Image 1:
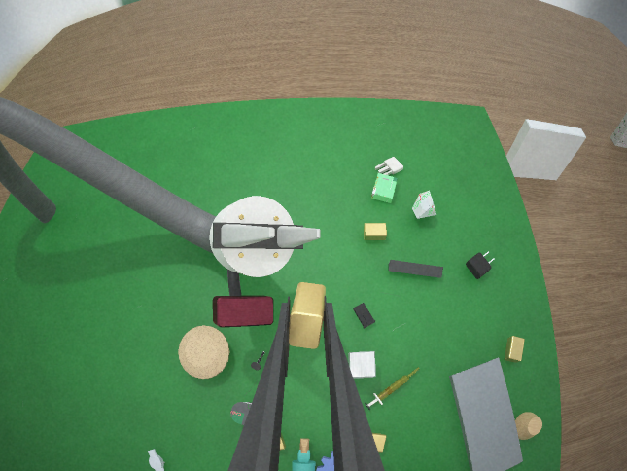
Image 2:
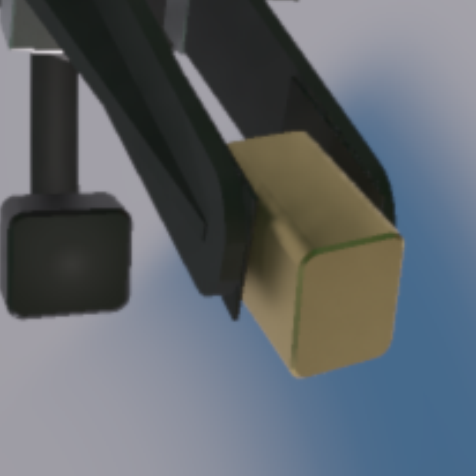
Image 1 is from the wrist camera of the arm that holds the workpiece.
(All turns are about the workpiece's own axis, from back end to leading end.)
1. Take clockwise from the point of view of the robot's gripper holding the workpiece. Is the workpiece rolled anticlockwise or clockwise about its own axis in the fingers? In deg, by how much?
clockwise, 6°
